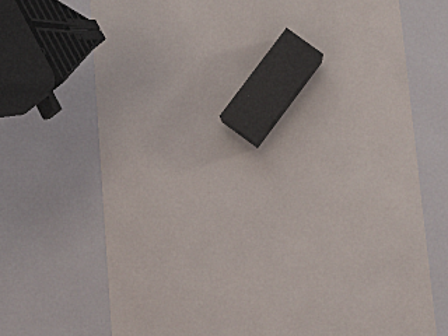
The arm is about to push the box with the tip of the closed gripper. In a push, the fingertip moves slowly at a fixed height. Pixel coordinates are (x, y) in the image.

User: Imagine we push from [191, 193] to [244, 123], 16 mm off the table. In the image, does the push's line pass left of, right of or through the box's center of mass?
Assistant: Through it

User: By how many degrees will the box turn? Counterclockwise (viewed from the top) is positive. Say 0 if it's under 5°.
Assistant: 0
